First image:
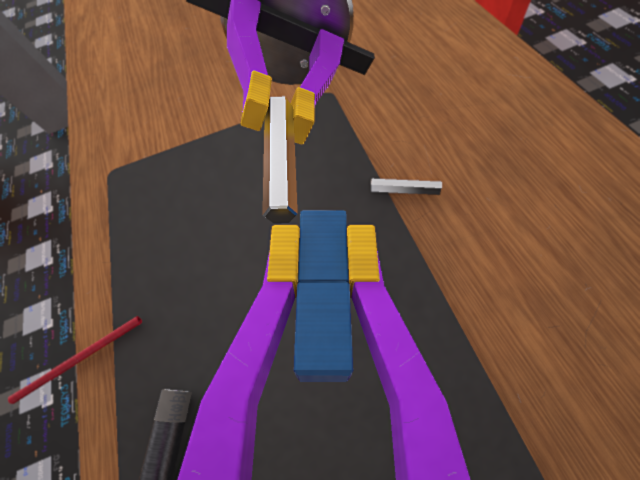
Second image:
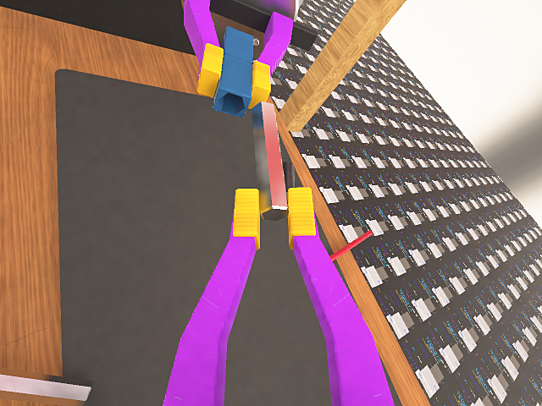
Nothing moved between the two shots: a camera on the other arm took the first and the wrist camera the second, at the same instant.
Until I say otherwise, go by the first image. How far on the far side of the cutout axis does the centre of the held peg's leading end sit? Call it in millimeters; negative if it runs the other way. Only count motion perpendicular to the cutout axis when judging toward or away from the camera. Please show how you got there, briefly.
The first image: tip at (280, 216), cutout at (323, 221)
The second image: tip at (263, 110), cutout at (231, 104)
Let g be the gap along the axis, d the offset away from the first image's camera, and s the offset to the right in the first image
s ≈ -16.4 mm
In the first image it looks 1.9 mm out along the axis: 0.83 g - 0.56 d - 0.04 s = 1.9
In the second image it looks 0.9 mm out along the axis: 0.65 g + 0.75 d - 0.09 s = 0.9
Solving: g = 0.6 mm, d = -1.3 mm
=> -1.3

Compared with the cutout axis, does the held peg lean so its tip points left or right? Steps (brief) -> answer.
Tip at (280, 216)
50 mm back along its center line: (279, 123)
If it were straight, that would be at (287, 125)
The difference has a component of 8.2 px left
At about 2.22 px/mm, that's 8.2 / 2.22 = 3.7 mm
Its tail end leans asin(3.7 / 50) = 4° that way, so its tip points right
=> Right

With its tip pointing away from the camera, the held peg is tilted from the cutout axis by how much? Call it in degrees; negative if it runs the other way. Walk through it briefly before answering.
Tip at (280, 216)
50 mm back along its center line: (279, 123)
If it were straight, that would be at (287, 125)
The difference has a component of 1.9 px towards the camera
At about 1.78 px/mm, that's 1.9 / 1.78 = 1.1 mm
Its tail end leans asin(1.1 / 50) = 1° that way, so its tip points away from the camera
=> 1
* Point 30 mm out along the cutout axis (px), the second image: (228, 149)
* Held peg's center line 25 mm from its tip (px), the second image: (267, 146)
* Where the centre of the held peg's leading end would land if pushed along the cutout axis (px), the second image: (263, 109)
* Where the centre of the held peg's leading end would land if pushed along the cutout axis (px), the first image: (280, 217)
